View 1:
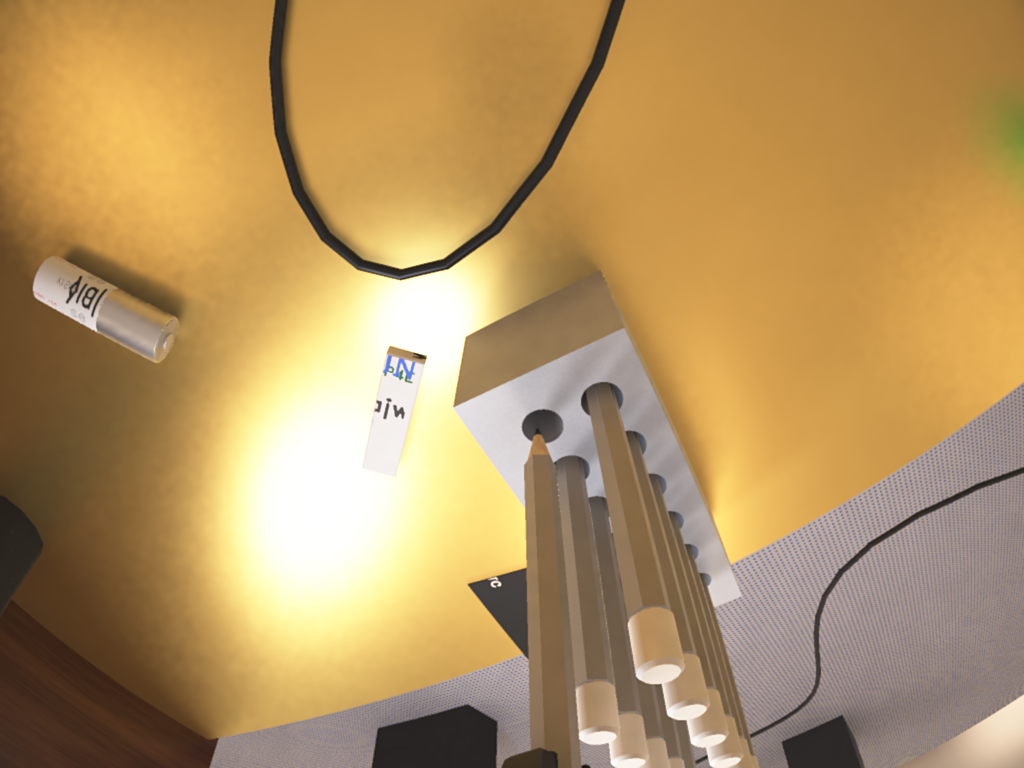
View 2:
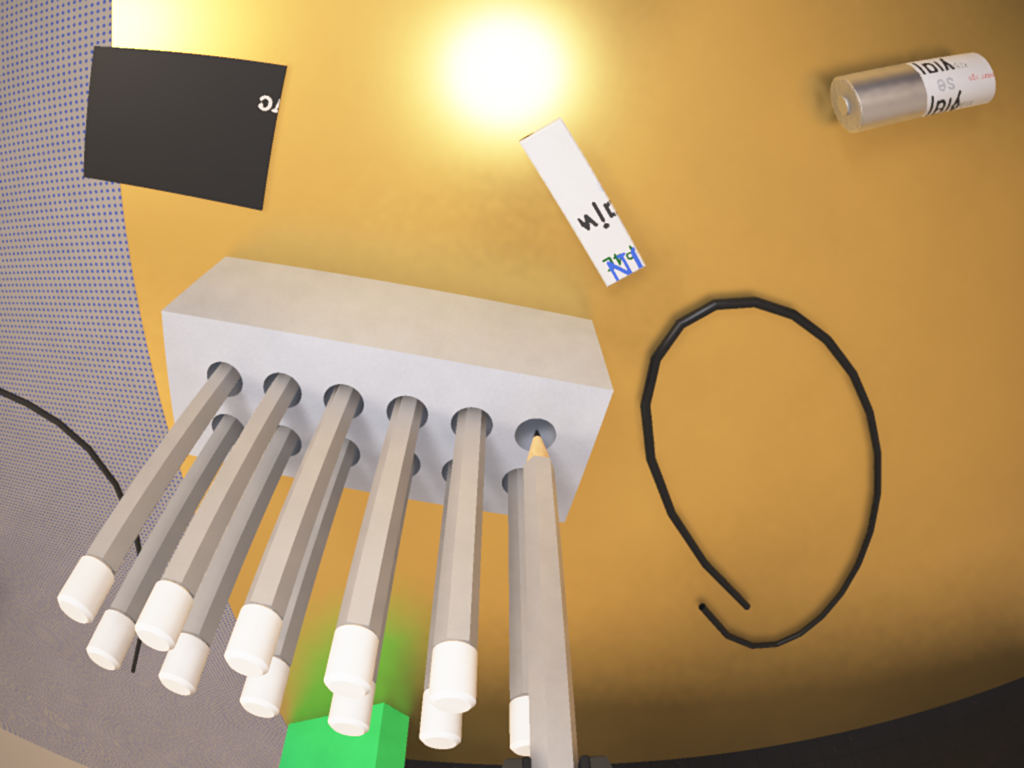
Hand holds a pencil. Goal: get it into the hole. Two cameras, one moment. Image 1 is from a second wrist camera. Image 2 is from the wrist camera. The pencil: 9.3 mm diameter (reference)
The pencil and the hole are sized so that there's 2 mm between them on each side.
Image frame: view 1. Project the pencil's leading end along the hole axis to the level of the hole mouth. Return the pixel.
(537, 429)
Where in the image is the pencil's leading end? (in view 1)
(537, 429)
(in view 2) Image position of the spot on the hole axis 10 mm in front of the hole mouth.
(536, 454)
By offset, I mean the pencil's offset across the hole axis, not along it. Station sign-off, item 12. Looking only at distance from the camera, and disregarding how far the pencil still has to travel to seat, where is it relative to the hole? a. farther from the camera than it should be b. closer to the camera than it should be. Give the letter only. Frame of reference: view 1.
a
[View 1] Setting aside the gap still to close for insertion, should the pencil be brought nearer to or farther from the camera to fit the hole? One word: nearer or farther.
nearer
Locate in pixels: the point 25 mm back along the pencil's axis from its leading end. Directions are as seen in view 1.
(540, 481)
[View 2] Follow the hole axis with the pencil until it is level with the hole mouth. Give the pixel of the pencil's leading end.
(536, 430)
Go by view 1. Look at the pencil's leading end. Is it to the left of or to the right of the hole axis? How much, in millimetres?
2 mm left
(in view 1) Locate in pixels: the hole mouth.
(542, 426)
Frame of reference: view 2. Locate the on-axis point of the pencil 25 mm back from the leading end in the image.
(539, 483)
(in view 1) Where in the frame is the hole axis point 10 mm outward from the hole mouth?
(544, 445)
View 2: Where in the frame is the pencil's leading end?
(536, 431)
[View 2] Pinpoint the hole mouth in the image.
(535, 435)
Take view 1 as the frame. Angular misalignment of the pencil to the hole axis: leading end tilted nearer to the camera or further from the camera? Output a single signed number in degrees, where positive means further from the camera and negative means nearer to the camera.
-1
